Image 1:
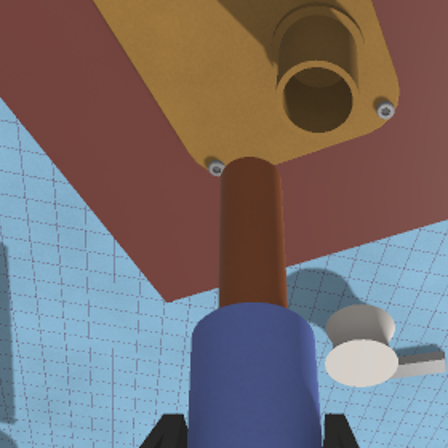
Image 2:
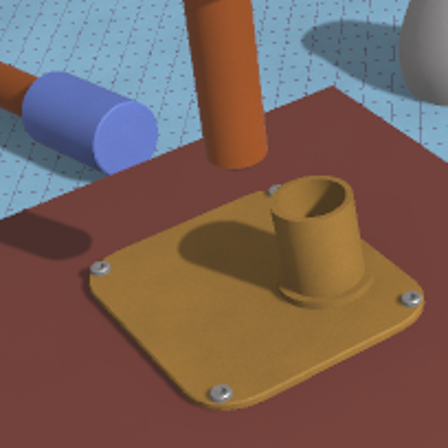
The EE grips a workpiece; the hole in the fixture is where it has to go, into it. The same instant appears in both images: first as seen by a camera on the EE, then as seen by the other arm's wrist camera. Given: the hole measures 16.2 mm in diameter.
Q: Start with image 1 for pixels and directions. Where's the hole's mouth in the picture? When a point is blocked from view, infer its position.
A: [317, 101]
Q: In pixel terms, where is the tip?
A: [250, 175]
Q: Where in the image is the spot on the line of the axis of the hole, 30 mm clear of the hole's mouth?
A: [315, 181]
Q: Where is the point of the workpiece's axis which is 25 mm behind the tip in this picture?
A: [252, 259]
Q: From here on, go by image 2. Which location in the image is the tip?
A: [237, 157]
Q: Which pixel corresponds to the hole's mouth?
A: [311, 198]
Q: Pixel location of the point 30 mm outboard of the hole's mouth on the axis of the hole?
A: [290, 81]
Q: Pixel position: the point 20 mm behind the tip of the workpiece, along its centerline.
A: [227, 77]
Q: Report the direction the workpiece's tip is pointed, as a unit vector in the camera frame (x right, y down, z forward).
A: [-0.03, 0.73, 0.69]
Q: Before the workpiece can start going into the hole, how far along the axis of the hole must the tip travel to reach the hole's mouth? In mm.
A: 18.4 mm
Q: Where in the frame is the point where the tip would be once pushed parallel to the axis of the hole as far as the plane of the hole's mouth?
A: [252, 227]
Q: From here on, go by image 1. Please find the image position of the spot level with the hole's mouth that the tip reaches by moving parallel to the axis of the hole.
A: [256, 129]
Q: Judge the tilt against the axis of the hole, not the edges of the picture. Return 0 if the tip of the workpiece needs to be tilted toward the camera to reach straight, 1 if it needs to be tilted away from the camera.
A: 1
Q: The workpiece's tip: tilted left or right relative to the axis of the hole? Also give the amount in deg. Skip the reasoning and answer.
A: 5° left
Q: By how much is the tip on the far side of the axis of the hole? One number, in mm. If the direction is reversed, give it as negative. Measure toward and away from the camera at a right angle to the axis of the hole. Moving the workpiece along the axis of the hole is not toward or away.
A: 8.8
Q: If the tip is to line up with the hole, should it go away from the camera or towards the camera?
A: Towards
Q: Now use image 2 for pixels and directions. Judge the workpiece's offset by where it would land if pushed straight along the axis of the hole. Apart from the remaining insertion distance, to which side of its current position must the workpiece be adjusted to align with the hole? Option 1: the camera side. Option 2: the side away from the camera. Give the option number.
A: 2
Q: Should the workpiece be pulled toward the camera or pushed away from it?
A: pushed
